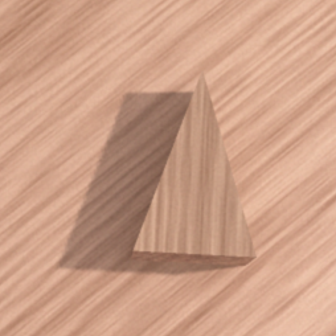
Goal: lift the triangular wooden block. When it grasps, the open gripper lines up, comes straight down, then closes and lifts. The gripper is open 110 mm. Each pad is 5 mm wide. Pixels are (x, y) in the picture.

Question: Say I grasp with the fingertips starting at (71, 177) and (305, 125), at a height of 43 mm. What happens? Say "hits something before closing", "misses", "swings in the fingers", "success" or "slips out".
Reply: misses
